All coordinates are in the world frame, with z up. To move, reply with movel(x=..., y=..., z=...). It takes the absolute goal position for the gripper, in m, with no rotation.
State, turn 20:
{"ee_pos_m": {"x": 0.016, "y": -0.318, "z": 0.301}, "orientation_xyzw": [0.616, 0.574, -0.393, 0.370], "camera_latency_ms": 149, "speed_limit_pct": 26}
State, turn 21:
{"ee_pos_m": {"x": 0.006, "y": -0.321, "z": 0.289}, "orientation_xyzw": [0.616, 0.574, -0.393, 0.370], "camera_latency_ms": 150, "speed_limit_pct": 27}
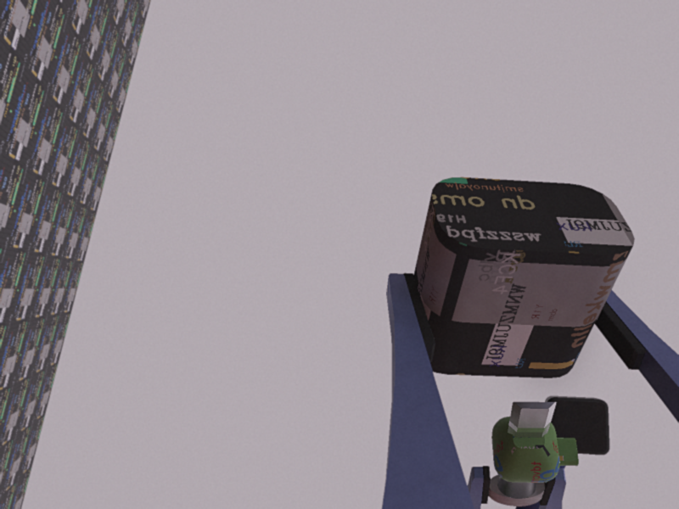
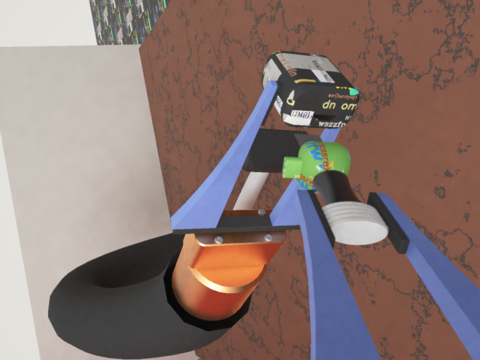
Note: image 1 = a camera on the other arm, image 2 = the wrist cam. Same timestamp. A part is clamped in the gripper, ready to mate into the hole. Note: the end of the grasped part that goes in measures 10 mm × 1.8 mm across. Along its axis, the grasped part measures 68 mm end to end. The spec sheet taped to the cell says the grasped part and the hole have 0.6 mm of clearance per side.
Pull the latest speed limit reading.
27%
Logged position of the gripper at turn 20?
{"x": 0.016, "y": -0.318, "z": 0.301}
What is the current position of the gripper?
{"x": 0.006, "y": -0.321, "z": 0.289}
